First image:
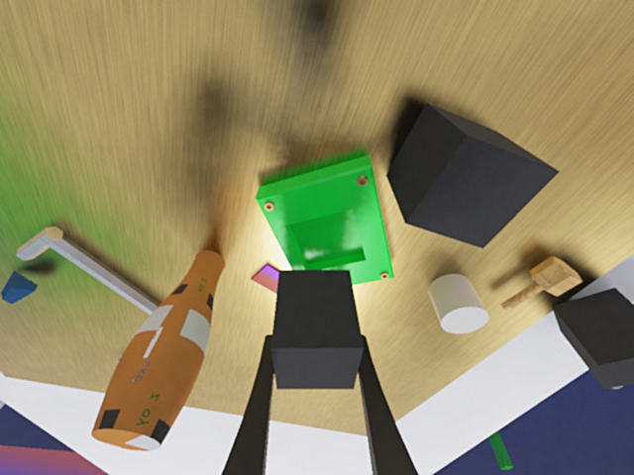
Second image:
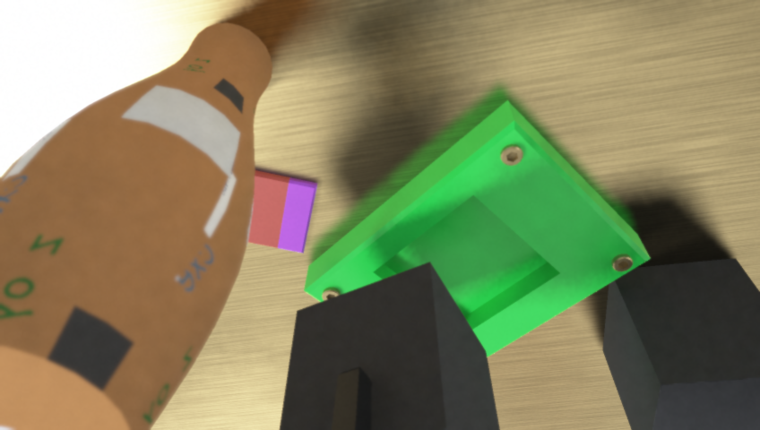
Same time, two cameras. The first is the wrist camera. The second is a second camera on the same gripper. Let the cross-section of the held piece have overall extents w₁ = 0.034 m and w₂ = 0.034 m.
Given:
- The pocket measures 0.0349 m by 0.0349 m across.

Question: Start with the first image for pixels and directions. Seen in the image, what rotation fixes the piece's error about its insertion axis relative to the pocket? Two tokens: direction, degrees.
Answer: anticlockwise 19
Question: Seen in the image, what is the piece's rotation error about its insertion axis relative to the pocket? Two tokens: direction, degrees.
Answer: clockwise 19
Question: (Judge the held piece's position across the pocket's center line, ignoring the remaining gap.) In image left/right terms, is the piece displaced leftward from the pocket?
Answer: Yes
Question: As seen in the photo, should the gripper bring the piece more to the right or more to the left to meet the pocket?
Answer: It should bring it more to the right.
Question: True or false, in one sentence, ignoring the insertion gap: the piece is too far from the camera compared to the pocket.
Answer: True, it is too far from the camera.
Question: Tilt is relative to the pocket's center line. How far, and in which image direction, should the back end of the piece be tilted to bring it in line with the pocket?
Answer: 3° to the left
